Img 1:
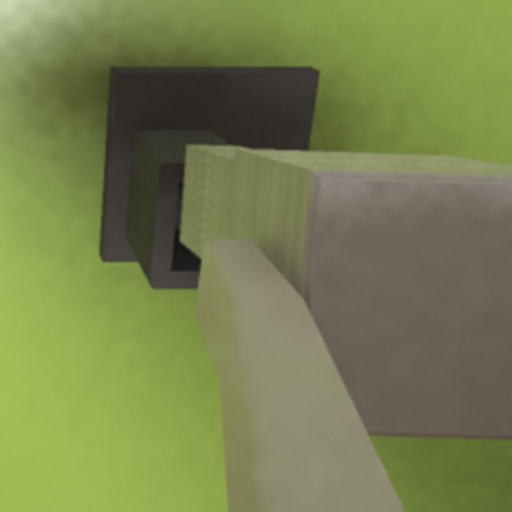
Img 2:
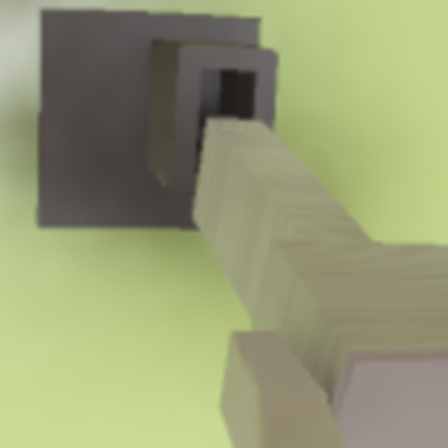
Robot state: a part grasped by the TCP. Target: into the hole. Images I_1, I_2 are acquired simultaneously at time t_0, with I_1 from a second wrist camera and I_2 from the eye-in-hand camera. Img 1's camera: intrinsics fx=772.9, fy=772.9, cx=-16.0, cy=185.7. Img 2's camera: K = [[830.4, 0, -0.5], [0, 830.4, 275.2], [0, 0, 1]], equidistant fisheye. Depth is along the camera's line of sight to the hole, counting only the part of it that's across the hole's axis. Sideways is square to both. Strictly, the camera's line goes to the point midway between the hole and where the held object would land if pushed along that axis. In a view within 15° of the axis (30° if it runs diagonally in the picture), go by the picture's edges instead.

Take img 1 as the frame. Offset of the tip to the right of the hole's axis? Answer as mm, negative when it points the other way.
+0.2
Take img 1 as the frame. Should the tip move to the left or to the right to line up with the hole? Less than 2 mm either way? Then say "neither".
neither
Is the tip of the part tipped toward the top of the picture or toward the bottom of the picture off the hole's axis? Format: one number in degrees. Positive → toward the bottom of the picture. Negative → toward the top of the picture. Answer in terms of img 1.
+10.9
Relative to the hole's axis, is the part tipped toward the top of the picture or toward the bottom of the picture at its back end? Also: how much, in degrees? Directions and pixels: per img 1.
Up, 10.9 degrees
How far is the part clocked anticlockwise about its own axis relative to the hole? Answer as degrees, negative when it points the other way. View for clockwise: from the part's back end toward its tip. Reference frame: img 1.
-1.5
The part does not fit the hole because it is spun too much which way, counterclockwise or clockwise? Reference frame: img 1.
clockwise
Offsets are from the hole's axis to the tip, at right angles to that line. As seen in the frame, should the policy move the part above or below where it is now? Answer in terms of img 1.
Below
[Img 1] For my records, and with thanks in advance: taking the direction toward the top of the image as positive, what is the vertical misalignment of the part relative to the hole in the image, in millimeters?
+10.3 mm
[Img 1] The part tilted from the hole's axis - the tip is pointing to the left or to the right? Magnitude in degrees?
Right, 1.3 degrees
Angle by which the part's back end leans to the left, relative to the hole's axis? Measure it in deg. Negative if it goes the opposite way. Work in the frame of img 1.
+1.3
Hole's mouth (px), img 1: [200, 227]
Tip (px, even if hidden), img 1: [208, 193]
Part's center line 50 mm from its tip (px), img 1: [284, 232]
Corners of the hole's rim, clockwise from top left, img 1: [179, 182], [231, 182], [221, 271], [170, 271]
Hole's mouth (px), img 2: [226, 122]
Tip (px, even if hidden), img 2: [225, 167]
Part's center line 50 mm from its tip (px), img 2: [302, 273]
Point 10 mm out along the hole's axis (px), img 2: [239, 129]
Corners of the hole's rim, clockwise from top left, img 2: [201, 67], [256, 70], [249, 175], [195, 174]
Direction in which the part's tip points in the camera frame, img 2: [-0.05, -0.49, 0.87]
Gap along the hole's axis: 2.4 mm
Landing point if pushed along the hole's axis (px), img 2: [222, 165]
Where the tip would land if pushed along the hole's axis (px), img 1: [205, 190]
